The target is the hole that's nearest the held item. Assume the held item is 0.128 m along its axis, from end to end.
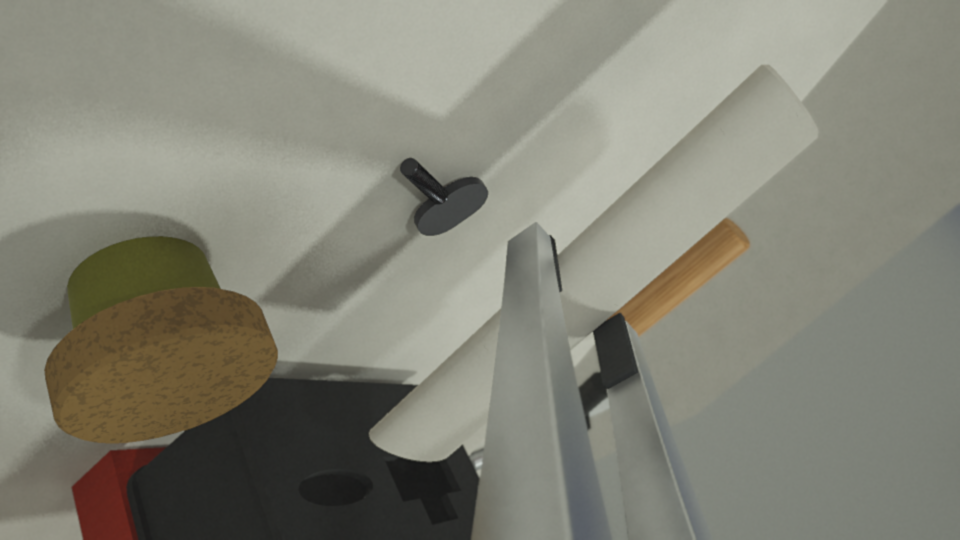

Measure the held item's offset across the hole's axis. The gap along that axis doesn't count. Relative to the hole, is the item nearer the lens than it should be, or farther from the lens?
Nearer
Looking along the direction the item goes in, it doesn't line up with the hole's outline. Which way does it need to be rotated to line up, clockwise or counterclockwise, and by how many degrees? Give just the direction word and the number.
counterclockwise 12.0
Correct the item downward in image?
No
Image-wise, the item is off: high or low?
Low
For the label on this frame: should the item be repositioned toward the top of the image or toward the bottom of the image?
Top
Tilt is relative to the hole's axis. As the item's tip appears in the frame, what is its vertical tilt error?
Tip tilted down
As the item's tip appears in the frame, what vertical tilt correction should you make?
Tip tilted up
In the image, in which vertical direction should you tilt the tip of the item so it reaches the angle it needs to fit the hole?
Up
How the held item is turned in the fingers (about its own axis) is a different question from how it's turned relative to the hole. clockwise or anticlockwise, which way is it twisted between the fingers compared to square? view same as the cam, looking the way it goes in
anticlockwise
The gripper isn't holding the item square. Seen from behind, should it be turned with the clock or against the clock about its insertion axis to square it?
It should be turned with the clock.
